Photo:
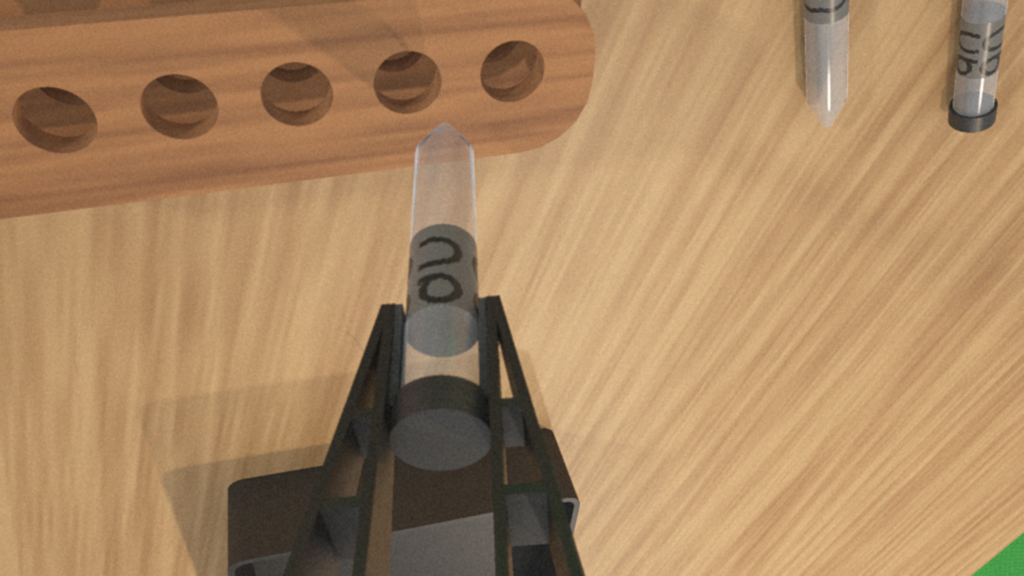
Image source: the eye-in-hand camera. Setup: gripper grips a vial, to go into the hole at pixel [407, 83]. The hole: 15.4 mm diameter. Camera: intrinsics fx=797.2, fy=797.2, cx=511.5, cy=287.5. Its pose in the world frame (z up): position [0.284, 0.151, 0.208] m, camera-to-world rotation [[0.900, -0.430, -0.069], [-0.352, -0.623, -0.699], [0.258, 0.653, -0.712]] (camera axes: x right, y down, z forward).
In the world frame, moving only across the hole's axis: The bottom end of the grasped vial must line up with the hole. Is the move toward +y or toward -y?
+y
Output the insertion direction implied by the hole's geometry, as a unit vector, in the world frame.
[0.00, 0.00, -1.00]
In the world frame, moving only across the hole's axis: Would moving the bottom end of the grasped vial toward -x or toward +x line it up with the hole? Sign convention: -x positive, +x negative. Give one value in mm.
3.1
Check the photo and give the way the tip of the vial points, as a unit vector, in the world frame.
[0.20, -0.06, -0.98]
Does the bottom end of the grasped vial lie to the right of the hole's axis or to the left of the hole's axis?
Right
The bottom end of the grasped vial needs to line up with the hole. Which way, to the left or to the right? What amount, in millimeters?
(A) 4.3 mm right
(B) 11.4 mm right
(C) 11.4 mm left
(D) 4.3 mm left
D
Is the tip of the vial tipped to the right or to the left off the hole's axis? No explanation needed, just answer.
Right
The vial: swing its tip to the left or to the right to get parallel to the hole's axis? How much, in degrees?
12 deg left
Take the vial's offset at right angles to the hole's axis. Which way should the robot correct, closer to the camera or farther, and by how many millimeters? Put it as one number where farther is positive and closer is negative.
-9.2 mm
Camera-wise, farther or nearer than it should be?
Farther
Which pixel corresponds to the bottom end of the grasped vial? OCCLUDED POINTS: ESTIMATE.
(445, 128)
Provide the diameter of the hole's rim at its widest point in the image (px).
69
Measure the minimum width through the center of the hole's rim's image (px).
62
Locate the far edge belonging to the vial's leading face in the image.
(447, 134)
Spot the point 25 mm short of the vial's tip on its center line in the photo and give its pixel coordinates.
(444, 194)
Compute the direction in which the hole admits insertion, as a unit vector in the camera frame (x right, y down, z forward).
[-0.26, -0.65, 0.71]
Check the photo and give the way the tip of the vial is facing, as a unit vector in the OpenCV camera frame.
[-0.05, -0.68, 0.73]
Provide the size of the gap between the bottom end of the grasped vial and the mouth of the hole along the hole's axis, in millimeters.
8.1
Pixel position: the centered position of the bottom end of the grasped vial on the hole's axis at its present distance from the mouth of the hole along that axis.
(414, 100)
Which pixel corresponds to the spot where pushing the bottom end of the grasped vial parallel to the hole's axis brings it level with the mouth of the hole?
(438, 110)
